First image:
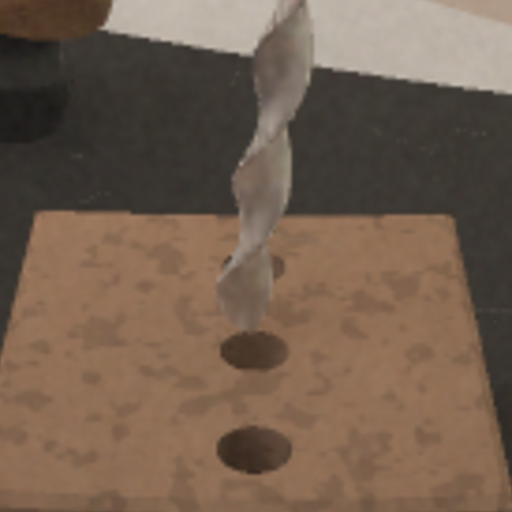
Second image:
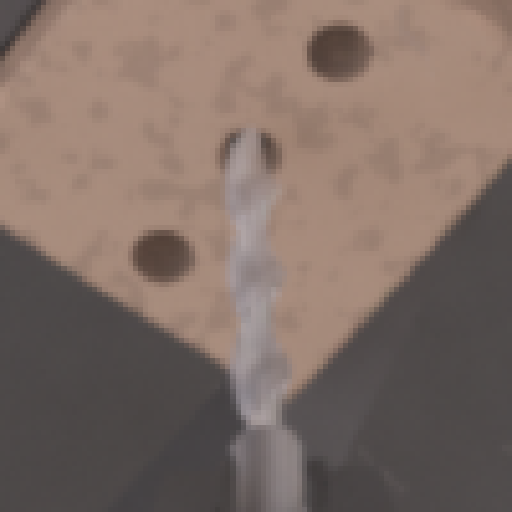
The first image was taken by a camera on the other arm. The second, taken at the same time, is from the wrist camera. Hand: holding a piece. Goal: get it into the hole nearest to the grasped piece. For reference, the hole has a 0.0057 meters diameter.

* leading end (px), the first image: (238, 316)
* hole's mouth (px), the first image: (254, 351)
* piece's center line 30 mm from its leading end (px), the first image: (289, 16)
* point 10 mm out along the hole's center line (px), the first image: (256, 252)
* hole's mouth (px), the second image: (249, 157)
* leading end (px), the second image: (250, 147)
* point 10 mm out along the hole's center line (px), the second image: (251, 212)
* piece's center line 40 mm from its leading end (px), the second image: (268, 476)
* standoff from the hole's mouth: 2.3 mm
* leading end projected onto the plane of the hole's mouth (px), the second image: (249, 135)
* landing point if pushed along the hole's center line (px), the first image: (238, 338)

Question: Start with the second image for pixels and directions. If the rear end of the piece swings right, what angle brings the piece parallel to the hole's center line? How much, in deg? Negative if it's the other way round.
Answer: -1

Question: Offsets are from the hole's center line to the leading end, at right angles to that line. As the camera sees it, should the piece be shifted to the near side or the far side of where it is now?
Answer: the far side

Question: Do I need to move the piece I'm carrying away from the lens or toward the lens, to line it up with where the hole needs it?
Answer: I need to move it away from the lens.

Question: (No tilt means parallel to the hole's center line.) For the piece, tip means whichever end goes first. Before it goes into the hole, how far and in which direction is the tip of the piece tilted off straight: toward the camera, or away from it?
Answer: 10° toward the camera

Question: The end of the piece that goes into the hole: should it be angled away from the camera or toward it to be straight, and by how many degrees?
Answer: Away from the camera, 10°
